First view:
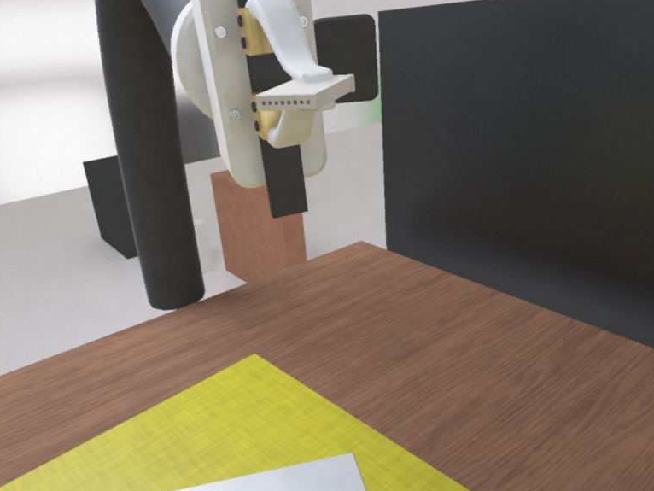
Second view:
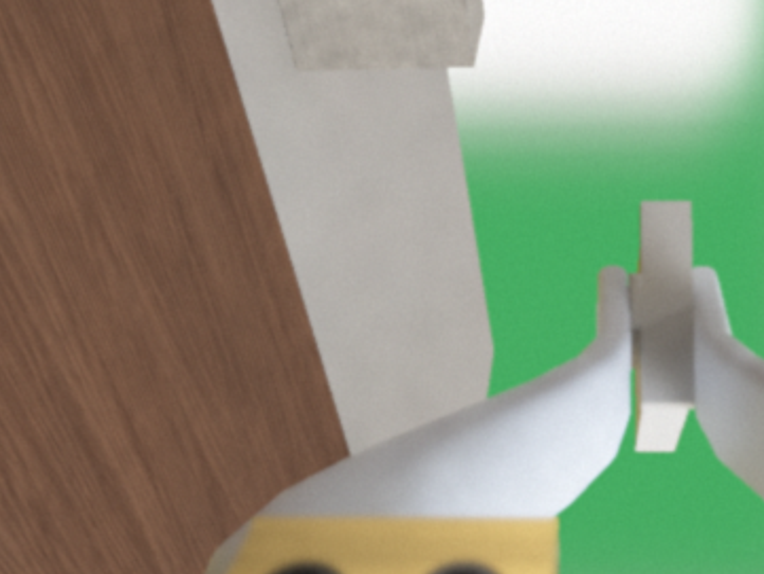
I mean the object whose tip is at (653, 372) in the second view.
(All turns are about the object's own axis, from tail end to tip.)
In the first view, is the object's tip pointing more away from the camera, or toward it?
Toward
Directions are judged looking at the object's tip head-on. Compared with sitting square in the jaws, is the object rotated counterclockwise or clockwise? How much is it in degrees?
0.0°
